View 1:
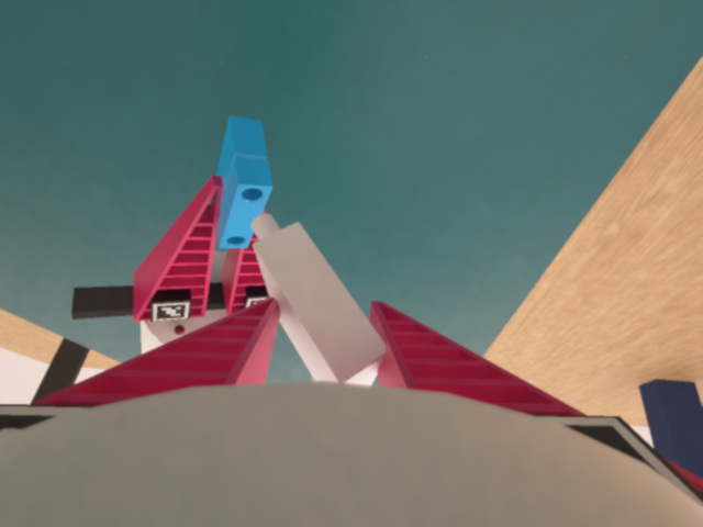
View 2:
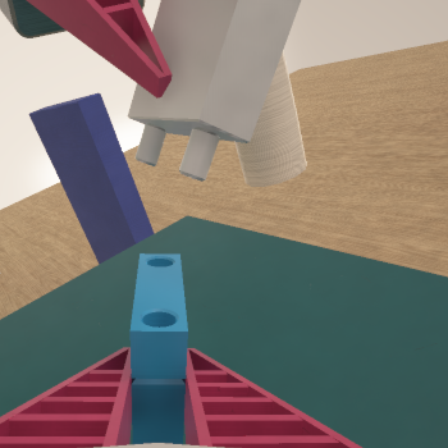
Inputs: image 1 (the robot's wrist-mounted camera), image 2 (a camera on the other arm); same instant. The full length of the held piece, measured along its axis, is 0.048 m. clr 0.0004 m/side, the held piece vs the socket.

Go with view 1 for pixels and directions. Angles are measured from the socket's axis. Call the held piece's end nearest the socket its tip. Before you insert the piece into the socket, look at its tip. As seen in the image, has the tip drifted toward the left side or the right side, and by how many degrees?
The left side, 20 degrees
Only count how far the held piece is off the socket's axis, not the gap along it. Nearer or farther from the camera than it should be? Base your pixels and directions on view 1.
nearer
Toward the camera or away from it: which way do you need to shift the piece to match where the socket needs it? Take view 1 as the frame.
Away
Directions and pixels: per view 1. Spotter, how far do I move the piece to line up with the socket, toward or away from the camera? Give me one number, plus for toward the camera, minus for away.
-18 mm
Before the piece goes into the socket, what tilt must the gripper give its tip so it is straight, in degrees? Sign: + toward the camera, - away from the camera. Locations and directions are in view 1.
+5°
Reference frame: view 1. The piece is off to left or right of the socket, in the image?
Right
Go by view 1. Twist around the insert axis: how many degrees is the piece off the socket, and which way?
20°, counterclockwise
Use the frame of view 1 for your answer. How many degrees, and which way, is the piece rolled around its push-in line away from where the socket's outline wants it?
20° counterclockwise.
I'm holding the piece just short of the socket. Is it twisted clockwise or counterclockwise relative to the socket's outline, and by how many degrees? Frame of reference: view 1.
Counterclockwise, 20 degrees.
